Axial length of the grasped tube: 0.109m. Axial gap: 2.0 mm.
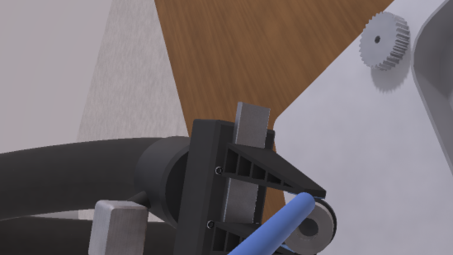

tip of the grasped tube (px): (304, 202)
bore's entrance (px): (307, 229)
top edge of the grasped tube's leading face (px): (304, 192)
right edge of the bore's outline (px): (318, 229)
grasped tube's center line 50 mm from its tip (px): (264, 241)
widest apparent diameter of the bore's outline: 23 px
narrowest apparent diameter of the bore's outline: 22 px
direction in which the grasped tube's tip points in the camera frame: [0.26, -0.19, 0.95]
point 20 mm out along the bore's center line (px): (303, 235)
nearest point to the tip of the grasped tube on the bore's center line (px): (306, 229)
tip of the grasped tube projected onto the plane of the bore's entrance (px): (305, 202)
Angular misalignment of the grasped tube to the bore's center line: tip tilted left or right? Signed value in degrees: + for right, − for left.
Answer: 12
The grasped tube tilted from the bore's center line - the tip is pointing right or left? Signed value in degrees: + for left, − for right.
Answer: -12
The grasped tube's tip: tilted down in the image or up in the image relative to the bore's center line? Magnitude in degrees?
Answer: up, 11 deg
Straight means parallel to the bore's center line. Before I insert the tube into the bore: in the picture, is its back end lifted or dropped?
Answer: Dropped
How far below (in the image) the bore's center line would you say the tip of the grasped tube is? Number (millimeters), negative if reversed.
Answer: -12.4
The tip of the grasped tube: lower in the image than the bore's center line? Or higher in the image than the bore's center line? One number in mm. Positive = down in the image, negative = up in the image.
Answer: -12.4
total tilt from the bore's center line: 16 deg
